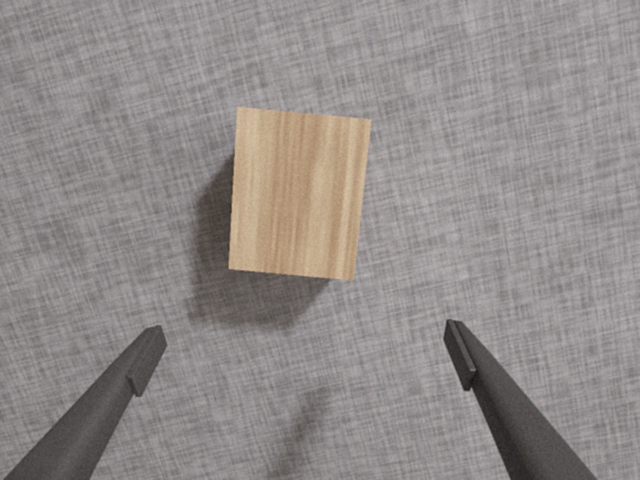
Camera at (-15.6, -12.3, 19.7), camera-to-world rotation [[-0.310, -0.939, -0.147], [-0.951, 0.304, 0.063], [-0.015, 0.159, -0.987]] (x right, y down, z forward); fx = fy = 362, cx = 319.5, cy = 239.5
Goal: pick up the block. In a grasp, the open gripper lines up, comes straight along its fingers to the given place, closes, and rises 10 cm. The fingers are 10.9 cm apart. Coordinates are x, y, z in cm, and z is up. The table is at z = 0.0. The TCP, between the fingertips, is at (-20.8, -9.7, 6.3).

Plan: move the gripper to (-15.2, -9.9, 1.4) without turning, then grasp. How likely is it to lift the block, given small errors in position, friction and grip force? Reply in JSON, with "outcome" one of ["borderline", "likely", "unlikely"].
{"outcome": "likely"}

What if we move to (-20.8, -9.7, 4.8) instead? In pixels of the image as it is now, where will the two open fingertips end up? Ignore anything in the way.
(180, 320) and (432, 314)

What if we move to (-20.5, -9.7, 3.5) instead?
(188, 303) and (422, 297)

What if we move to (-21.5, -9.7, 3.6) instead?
(196, 322) and (428, 317)

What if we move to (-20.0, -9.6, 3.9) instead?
(179, 297) and (420, 291)

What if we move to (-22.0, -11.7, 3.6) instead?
(239, 320) and (473, 315)

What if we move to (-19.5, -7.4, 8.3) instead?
(61, 341) and (386, 334)

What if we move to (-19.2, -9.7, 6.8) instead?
(142, 300) and (436, 293)
